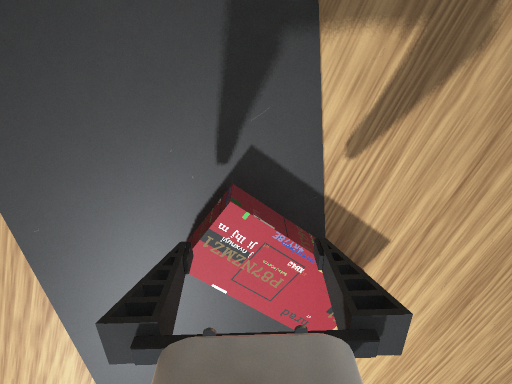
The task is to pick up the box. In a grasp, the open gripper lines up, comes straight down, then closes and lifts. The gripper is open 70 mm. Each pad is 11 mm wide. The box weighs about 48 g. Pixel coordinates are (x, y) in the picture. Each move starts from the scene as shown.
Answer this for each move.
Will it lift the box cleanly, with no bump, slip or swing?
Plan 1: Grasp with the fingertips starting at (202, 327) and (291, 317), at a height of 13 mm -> No.
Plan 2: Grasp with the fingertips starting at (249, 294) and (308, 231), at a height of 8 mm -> Yes.
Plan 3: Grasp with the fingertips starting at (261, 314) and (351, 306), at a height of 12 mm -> No.
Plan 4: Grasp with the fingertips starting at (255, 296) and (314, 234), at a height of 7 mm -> Yes.
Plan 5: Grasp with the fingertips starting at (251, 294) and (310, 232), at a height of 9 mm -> Yes.
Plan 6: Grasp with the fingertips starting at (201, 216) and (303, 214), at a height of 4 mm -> No.
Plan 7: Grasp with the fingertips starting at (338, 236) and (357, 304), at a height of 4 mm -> No.
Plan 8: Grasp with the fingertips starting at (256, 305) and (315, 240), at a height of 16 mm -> Yes.
